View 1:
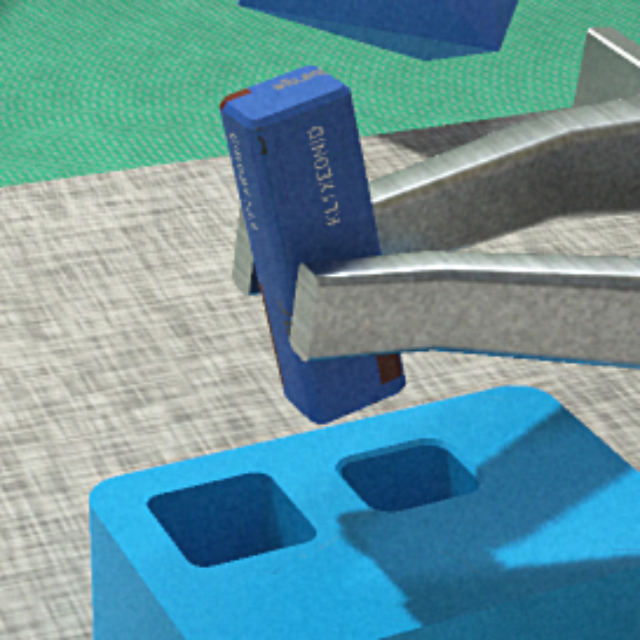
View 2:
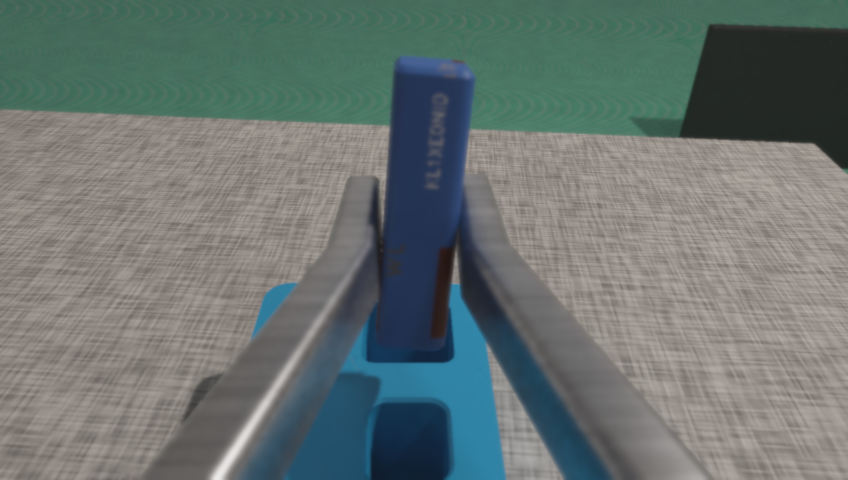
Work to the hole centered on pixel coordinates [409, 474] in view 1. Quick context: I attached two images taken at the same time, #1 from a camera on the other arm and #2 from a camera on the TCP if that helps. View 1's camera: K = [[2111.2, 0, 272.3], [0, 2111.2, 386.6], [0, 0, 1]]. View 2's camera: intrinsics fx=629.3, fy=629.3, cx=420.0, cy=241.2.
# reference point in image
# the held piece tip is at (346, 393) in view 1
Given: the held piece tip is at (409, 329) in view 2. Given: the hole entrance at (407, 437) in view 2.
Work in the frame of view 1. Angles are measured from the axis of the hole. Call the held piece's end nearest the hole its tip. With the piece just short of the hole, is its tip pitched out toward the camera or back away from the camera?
Back away from the camera
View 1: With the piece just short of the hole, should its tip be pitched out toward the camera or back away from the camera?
Out toward the camera
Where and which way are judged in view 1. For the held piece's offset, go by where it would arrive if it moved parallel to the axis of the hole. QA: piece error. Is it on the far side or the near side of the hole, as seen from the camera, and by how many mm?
Near side, 5.8 mm
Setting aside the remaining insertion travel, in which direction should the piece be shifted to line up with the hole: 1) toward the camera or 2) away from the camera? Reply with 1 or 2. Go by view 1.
2
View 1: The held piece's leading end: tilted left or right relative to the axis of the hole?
right
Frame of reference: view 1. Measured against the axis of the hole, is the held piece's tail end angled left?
yes
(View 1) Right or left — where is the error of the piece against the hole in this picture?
Left
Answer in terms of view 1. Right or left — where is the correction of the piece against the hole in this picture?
Right
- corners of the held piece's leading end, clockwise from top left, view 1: (288, 396), (371, 362), (404, 390), (319, 426)
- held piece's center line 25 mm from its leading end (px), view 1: (316, 254)
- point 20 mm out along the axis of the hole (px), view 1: (415, 367)
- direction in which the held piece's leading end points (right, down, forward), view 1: [0.19, 0.84, 0.51]
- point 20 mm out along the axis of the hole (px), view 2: (408, 365)
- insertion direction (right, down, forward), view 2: [-0.02, 0.83, 0.55]
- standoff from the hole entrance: 17.9 mm
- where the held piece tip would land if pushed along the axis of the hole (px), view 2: (408, 391)
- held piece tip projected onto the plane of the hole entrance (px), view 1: (342, 489)
